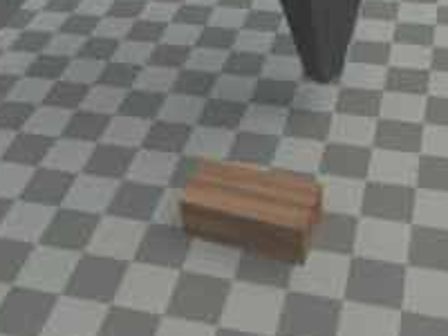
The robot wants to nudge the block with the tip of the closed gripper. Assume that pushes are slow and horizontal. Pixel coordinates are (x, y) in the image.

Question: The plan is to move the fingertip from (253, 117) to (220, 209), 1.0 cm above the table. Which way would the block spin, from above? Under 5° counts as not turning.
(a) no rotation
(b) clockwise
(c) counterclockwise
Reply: c
